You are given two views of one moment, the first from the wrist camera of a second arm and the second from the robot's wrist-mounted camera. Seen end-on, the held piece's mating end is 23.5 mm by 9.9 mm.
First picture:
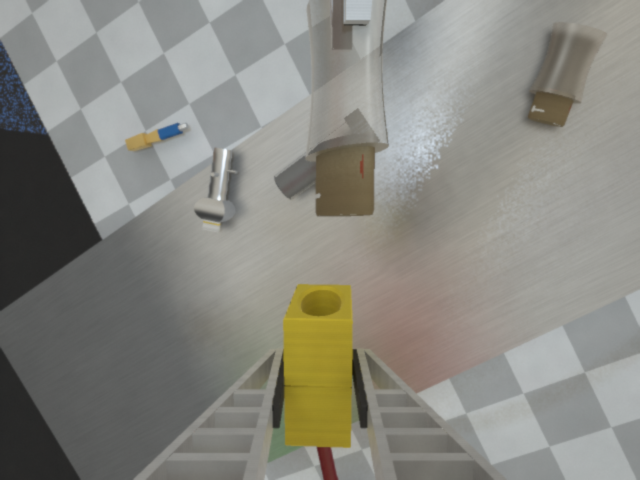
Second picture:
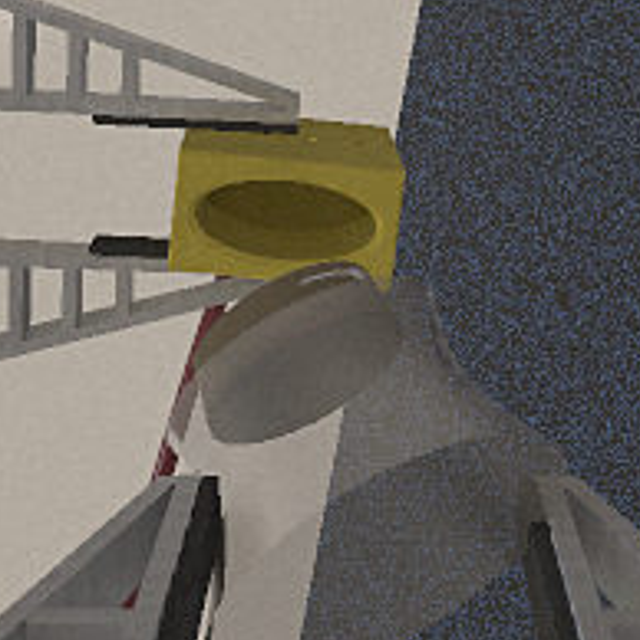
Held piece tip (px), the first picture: (342, 215)
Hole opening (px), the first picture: (321, 299)
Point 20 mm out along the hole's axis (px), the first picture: (321, 228)
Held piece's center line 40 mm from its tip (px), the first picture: (344, 65)
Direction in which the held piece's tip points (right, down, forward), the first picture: [-0.01, 1.00, 0.02]
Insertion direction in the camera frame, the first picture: [0.00, 0.98, 0.17]
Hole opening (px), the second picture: (286, 222)
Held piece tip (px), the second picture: (280, 317)
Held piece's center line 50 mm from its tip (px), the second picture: (365, 508)
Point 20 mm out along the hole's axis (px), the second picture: (286, 263)
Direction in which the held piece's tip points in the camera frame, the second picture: [-0.21, -0.20, 0.96]
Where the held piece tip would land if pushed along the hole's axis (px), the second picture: (281, 263)
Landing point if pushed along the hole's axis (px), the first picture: (342, 299)

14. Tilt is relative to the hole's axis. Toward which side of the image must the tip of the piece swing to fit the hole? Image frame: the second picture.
Right

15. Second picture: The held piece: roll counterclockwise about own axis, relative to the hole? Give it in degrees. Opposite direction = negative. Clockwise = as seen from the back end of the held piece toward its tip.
35

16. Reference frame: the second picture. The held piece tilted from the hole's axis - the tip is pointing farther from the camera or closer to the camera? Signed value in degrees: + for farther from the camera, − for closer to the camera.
-1

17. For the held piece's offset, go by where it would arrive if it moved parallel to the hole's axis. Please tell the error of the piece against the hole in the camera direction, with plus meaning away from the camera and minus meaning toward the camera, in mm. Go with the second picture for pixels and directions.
+6 mm

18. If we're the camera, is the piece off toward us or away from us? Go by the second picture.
away from us

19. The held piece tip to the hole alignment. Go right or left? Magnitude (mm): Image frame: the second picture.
Right, 1 mm

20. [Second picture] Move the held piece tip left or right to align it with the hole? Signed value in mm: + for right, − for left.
1

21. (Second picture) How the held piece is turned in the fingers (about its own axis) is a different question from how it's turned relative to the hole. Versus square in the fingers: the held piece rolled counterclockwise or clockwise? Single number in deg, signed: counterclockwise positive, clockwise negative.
28

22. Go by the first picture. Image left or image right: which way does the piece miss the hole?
Image right

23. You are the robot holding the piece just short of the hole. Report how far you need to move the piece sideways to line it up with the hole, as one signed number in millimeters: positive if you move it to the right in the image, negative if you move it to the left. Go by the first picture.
-6 mm
